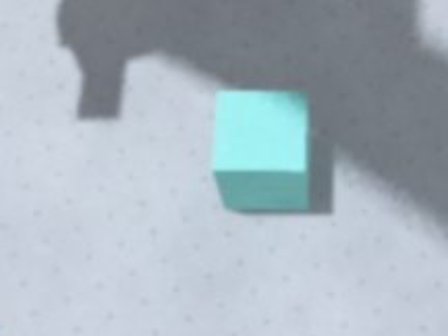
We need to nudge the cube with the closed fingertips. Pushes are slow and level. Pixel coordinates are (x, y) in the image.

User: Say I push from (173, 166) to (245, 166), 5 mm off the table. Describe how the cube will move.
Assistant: It slides along with almost no turn.

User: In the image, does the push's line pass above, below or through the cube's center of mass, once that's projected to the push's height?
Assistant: Through it

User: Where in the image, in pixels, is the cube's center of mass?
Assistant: (264, 152)

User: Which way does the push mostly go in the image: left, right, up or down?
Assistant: right
